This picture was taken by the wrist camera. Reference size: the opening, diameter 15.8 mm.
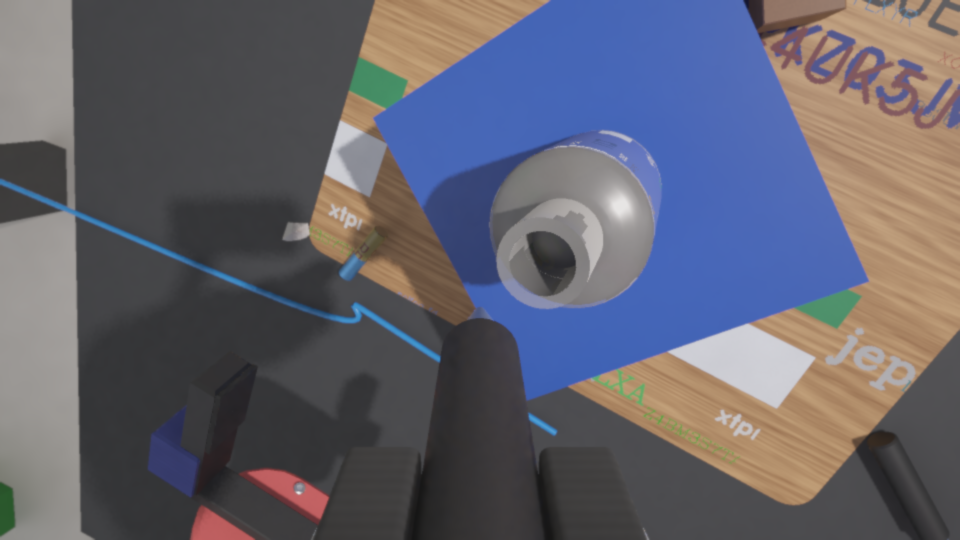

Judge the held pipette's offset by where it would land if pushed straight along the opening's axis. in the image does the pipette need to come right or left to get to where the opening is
right
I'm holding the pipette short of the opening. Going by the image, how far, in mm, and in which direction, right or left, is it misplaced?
13 mm, left
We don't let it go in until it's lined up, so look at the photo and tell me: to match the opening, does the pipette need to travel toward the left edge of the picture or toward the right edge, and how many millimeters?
Toward the right edge, 13 mm
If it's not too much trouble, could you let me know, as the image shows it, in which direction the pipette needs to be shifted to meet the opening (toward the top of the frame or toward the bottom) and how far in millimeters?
Toward the top of the frame, 11 mm
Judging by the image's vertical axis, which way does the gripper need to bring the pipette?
Up
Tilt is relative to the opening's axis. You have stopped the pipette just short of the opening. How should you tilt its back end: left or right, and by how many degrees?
Left, 18°
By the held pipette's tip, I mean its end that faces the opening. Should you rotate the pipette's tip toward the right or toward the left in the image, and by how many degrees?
Toward the right, 18°
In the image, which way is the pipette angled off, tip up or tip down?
Tip down
